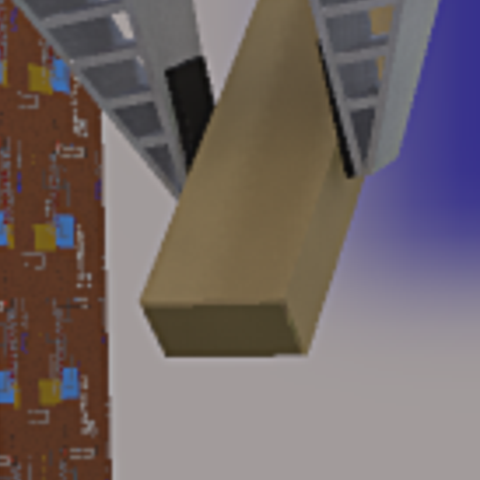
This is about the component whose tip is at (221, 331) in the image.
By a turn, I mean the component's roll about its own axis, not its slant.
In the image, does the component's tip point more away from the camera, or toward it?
Toward
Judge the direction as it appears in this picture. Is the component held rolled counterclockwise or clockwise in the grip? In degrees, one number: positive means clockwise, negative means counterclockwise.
5.8
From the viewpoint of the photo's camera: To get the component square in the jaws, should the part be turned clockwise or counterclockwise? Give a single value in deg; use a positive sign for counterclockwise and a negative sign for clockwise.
5.8
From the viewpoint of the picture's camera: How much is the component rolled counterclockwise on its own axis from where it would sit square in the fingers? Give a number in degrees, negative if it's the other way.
-5.8
